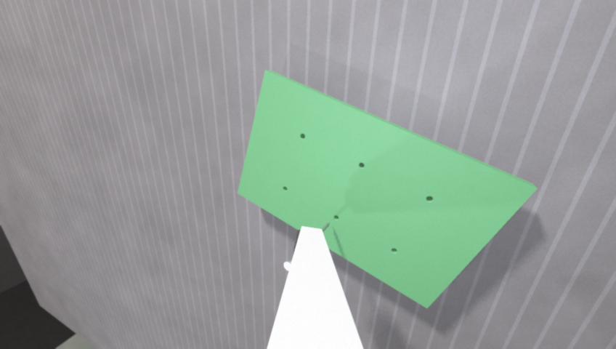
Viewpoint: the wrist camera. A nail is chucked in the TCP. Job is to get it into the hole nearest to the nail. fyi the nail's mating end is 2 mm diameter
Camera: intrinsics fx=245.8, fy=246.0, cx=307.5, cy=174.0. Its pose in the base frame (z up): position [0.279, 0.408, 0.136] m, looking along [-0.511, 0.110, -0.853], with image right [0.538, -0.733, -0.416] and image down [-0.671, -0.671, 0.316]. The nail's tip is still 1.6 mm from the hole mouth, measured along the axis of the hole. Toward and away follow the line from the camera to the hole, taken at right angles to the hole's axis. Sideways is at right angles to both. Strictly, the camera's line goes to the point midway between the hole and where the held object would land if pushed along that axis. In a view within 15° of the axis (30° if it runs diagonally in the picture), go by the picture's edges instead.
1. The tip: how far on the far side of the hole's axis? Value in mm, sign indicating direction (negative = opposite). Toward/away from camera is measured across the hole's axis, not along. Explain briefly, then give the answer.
Tip at [329, 222], hole at [336, 217]
Gap along the axis ≈ 1.6 mm
Pushed straight in, it lands at [330, 221]
Its miss has a component of 6.1 px away from the camera
Scale that way ≈ 1.4 px/mm
Offset = 6.1 / 1.4 = 4.4 mm
So: +4.4
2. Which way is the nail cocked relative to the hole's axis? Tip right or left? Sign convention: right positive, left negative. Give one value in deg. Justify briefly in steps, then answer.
Tip at [329, 222]
30 mm back along its center line: [303, 249]
If it were straight, that would be at [308, 252]
The difference has a component of 5.5 px left
At about 2.1 px/mm, that's 5.5 / 2.1 = 2.6 mm
Its rear end leans asin(2.6 / 30) = 5° that way, so its tip points right
So: +5
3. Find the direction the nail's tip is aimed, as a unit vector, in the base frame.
[0.03, -0.08, -1.00]
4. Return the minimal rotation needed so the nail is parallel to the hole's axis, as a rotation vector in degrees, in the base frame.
[5, 2, 0]
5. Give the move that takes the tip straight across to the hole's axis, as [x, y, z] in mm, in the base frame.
[4.5, -0.8, 0.0]
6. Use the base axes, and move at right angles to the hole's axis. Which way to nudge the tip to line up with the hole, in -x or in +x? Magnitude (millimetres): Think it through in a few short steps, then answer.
Move right ≈ 1.5 mm, along [0.15, -0.99, 0.00]
Move away from the camera ≈ -4.4 mm, along [-0.99, -0.15, 0.00]
x: 1.5 × 0.15 + -4.4 × -0.99 = 4.6 mm
So: 4.6 mm +x
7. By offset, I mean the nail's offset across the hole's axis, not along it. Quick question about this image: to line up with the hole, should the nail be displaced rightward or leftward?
It should be displaced rightward.
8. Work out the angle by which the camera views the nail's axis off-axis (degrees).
37
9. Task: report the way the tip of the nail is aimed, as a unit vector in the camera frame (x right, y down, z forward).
[0.49, -0.28, 0.82]
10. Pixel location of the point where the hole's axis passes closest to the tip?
[335, 219]
